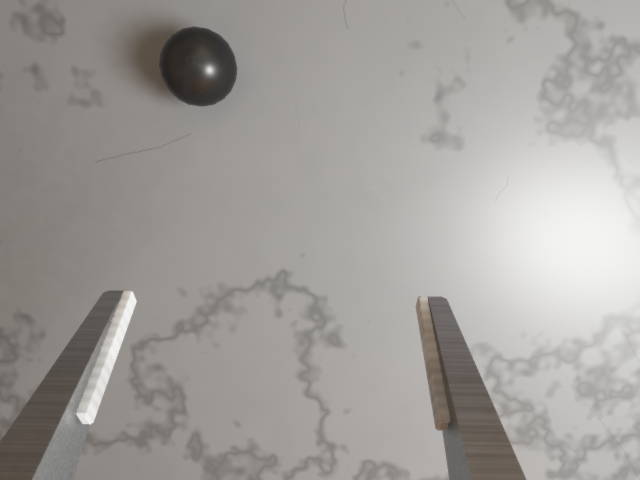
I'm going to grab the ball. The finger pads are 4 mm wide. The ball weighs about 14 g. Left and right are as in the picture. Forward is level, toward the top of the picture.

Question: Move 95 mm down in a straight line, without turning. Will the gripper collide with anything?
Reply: No
